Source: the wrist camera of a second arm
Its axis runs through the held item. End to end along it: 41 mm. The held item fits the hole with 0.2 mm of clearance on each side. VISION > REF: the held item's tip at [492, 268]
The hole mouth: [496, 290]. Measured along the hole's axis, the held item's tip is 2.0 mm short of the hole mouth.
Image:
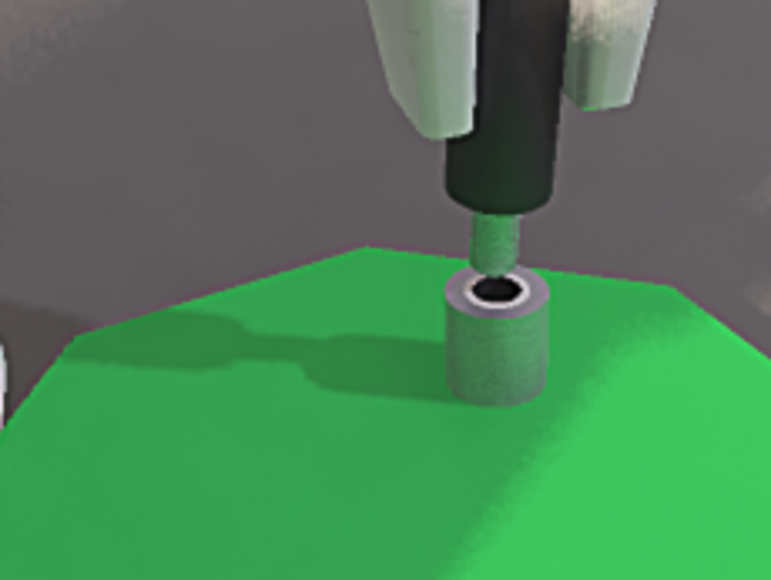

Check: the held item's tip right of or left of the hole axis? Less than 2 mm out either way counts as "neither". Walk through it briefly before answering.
Tip at [492, 268], hole at [496, 290]
Gap along the axis ≈ 2.0 mm
Pushed straight in, it lands at [492, 282]
Its miss has a component of 4.7 px left
Scale that way ≈ 8.73 px/mm
Offset = 4.7 / 8.73 = 0.5 mm
Answer: neither
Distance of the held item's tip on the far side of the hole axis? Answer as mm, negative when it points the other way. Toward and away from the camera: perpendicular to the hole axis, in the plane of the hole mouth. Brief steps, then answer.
Tip at [492, 268], hole at [496, 290]
Gap along the axis ≈ 2.0 mm
Pushed straight in, it lands at [492, 282]
Its miss has a component of 7.3 px away from the camera
Scale that way ≈ 4.73 px/mm
Offset = 7.3 / 4.73 = 1.5 mm
Answer: 1.5
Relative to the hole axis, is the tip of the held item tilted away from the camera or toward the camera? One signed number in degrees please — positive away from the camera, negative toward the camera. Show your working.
Tip at [492, 268]
30 mm back along its center line: [509, 33]
If it were straight, that would be at [494, 28]
The difference has a component of 4.6 px toward the camera
At about 3.78 px/mm, that's 4.6 / 3.78 = 1.2 mm
Its tail end leans asin(1.2 / 30) = 2° that way, so its tip points away from the camera
Answer: 2
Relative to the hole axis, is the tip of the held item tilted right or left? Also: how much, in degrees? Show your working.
Tip at [492, 268]
30 mm back along its center line: [509, 33]
If it were straight, that would be at [494, 28]
The difference has a component of 15.4 px right
At about 9.37 px/mm, that's 15.4 / 9.37 = 1.6 mm
Its tail end leans asin(1.6 / 30) = 3° that way, so its tip points left
Answer: left, 3°
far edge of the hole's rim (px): [496, 276]
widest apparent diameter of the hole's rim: 51 px
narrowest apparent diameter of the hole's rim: 27 px
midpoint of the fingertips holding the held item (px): [508, 100]
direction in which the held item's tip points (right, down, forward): [-0.04, 0.89, 0.45]
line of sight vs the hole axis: 57°
